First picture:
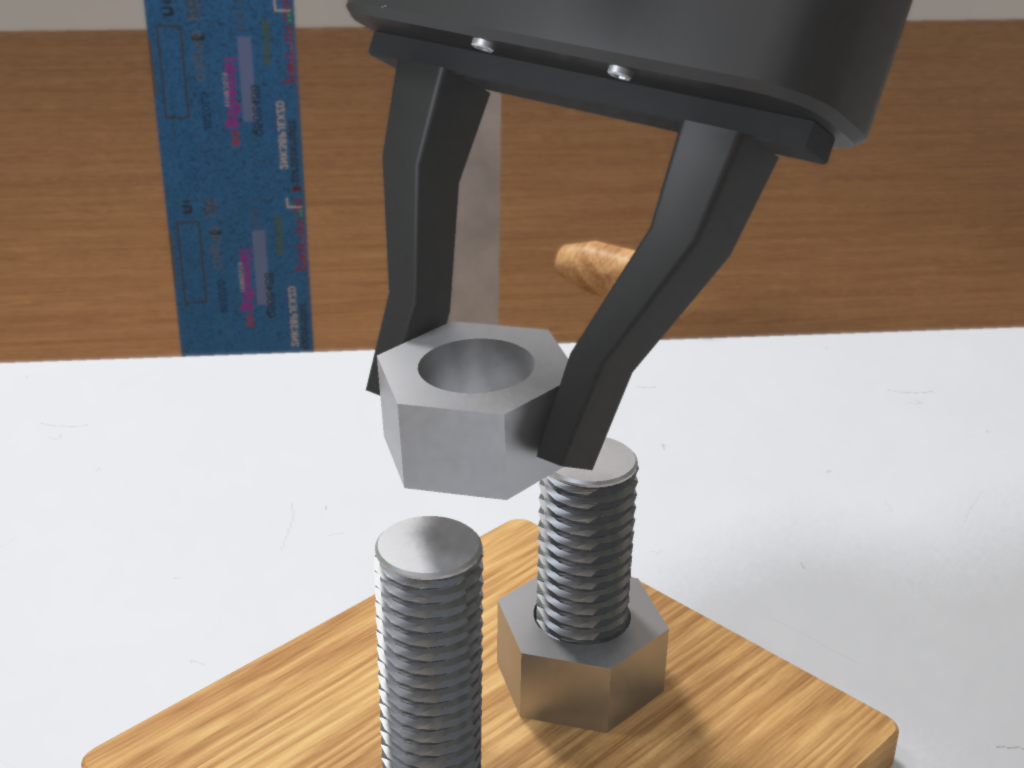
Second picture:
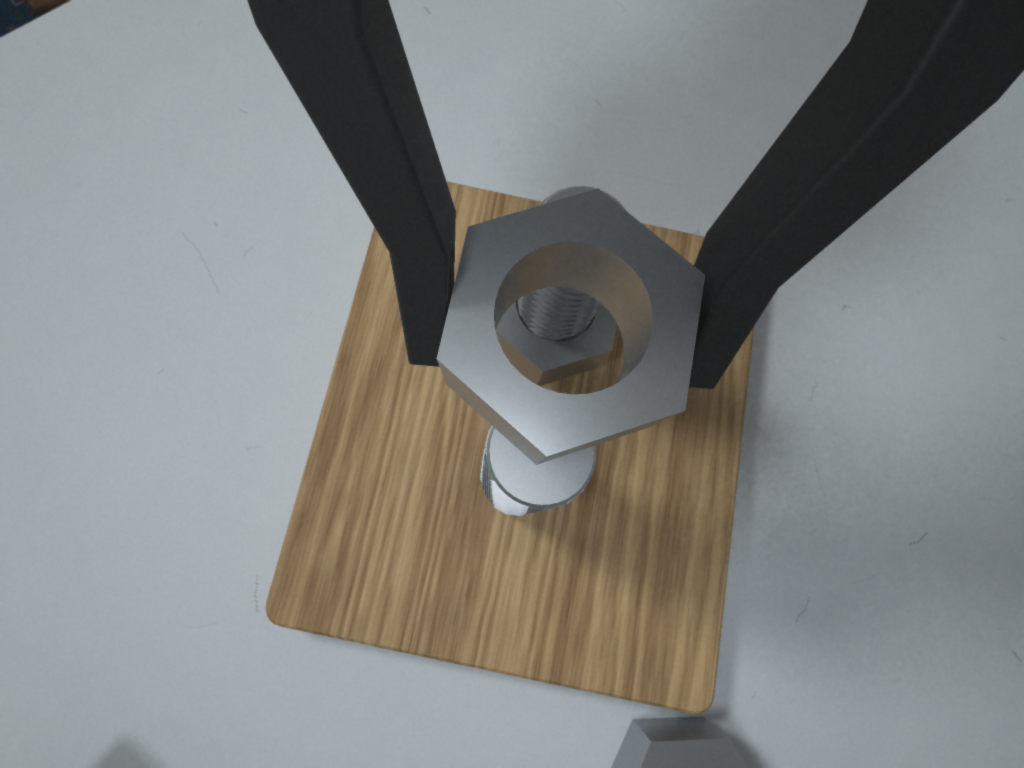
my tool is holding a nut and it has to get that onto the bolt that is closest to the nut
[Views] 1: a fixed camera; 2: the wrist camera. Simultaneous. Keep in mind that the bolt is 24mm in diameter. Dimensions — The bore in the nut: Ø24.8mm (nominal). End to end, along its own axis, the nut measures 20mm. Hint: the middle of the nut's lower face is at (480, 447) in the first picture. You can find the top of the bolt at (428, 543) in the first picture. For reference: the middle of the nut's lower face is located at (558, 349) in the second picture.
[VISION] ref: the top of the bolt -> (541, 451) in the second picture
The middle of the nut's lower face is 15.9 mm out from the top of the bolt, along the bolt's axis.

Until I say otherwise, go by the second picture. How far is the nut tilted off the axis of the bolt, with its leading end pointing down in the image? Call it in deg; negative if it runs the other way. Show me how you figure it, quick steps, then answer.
Leading end at (558, 349)
20 mm back along its center line: (573, 316)
If it were straight, that would be at (576, 312)
The difference has a component of 4.7 px down in the image
At about 6.05 px/mm, that's 4.7 / 6.05 = 0.8 mm
Its rear end leans asin(0.8 / 20) = 2° that way, so its leading end points up in the image
Answer: -2

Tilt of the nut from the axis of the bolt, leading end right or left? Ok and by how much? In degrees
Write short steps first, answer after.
Leading end at (558, 349)
20 mm back along its center line: (573, 316)
If it were straight, that would be at (576, 312)
The difference has a component of 3.6 px left
At about 6.36 px/mm, that's 3.6 / 6.36 = 0.6 mm
Its rear end leans asin(0.6 / 20) = 2° that way, so its leading end points right
Answer: right, 2°

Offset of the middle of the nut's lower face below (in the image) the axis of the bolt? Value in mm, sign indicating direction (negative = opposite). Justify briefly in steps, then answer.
Leading end at (558, 349), bolt at (541, 451)
Gap along the axis ≈ 15.9 mm
Pushed straight on, it lands at (548, 370)
Its miss has a component of 80.8 px up in the image
Scale that way ≈ 4.65 px/mm
Offset = 80.8 / 4.65 = 17.4 mm
Answer: -17.4
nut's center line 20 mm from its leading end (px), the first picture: (476, 366)
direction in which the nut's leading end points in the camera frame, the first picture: [0.03, 0.88, 0.48]
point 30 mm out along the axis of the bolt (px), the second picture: (563, 428)
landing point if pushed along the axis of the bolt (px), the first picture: (479, 509)
